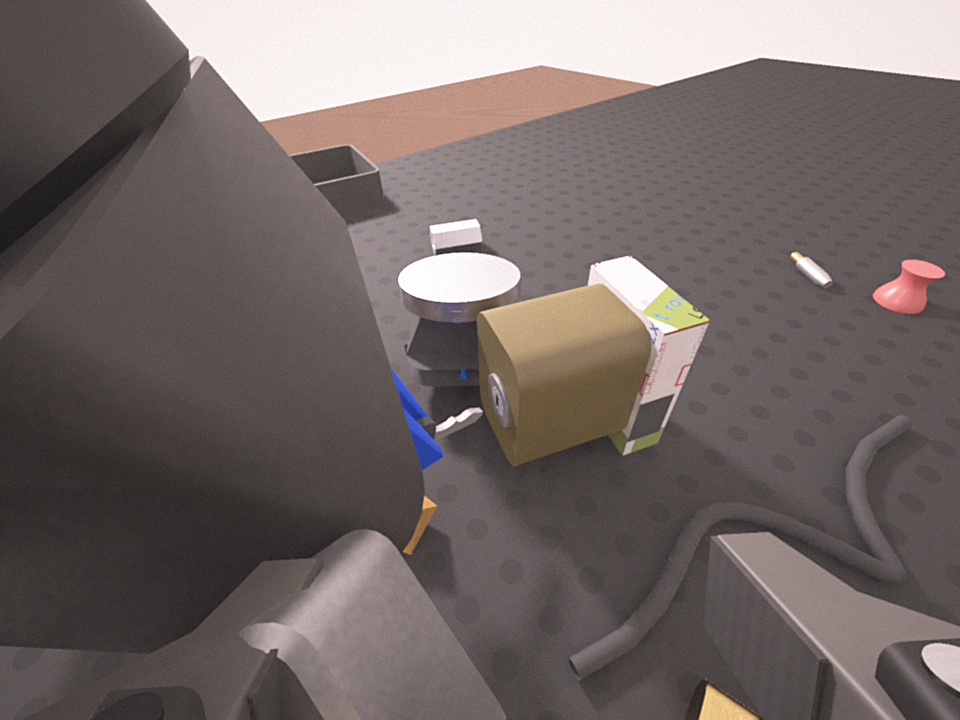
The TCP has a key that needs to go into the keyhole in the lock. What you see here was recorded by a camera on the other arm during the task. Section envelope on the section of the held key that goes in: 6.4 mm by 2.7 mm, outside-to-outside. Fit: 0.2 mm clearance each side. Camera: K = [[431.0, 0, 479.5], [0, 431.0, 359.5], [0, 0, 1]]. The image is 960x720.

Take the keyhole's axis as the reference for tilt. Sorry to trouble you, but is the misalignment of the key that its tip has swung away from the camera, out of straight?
Yes
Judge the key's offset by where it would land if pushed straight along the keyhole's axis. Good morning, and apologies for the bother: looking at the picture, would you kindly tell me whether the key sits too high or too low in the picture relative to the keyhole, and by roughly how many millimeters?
Too low, by 1.9 mm
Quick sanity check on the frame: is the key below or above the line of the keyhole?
Below
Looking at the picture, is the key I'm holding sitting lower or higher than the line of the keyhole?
lower
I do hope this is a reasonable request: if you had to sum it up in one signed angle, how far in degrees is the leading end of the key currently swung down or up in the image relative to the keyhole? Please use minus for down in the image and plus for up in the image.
+7°
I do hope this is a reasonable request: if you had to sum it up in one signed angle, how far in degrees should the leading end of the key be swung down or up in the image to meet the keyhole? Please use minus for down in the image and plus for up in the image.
-7°
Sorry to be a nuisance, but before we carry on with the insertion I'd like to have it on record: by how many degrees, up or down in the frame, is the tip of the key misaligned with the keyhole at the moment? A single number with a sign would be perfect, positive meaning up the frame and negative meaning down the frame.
+7°
